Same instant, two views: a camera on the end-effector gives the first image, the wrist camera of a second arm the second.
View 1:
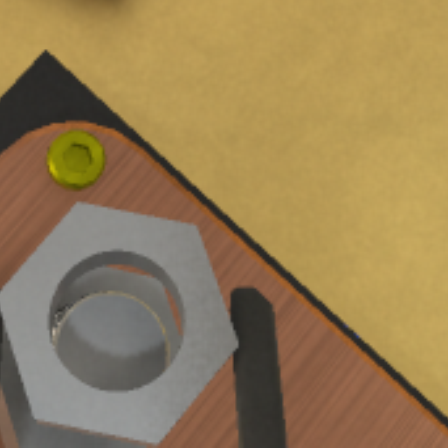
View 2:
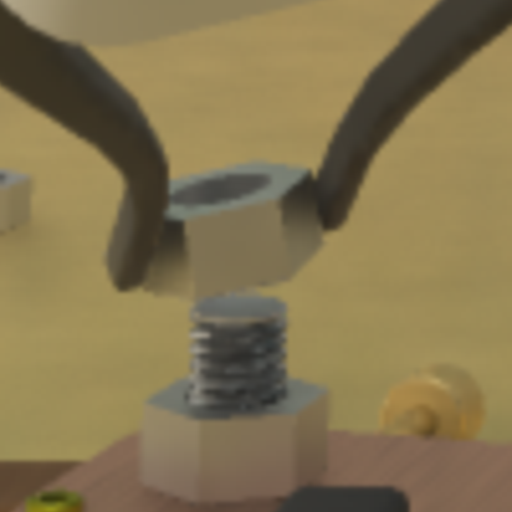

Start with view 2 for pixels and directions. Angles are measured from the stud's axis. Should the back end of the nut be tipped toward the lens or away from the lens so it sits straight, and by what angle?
Away from the lens, 4°

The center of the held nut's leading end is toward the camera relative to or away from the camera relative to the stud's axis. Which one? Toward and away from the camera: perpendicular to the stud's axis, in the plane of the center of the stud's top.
Away

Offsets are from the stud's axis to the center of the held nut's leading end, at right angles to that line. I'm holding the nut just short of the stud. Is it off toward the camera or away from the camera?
It's off away from the camera.

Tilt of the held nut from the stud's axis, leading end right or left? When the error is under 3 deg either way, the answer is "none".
Right

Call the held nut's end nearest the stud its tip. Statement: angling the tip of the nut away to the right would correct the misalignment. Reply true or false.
false
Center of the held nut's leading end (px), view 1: (116, 330)
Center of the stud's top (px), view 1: (112, 352)
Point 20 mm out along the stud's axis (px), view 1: (165, 326)
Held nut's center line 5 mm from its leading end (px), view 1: (116, 324)
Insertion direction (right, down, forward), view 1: [-0.19, 0.37, 0.91]
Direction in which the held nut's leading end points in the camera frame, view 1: [0.00, 0.36, 0.93]
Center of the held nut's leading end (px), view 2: (233, 269)
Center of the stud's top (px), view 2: (239, 305)
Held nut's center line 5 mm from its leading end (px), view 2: (226, 222)
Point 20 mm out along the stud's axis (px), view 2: (244, 108)
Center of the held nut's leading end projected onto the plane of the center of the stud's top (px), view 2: (233, 303)
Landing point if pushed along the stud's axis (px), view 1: (109, 335)

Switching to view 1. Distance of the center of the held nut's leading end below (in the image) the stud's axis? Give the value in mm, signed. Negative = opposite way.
-1.3

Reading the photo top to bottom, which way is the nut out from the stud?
Toward the top
